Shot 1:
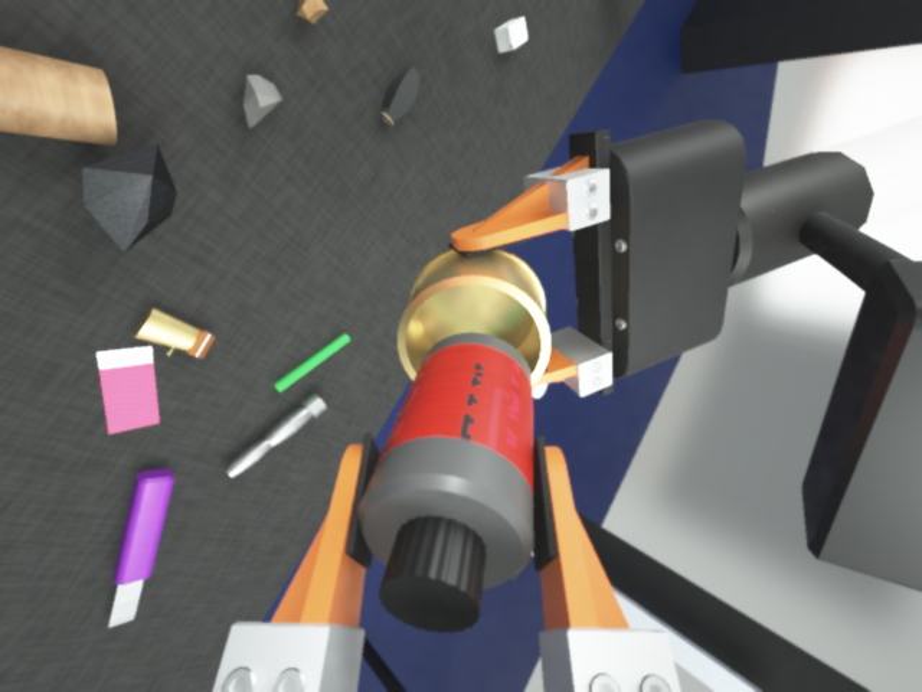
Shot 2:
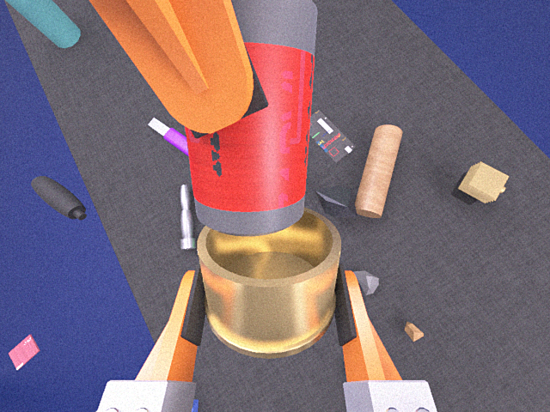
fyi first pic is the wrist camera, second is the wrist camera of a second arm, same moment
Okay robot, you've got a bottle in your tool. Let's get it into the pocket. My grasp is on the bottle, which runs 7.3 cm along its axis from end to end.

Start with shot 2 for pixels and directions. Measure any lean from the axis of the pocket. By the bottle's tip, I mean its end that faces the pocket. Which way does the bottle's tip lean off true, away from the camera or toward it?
Toward

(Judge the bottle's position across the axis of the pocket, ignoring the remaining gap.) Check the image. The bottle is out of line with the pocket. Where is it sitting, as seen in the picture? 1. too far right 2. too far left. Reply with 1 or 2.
2

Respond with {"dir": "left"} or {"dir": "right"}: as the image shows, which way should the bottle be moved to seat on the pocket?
{"dir": "right"}

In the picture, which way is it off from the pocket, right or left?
left
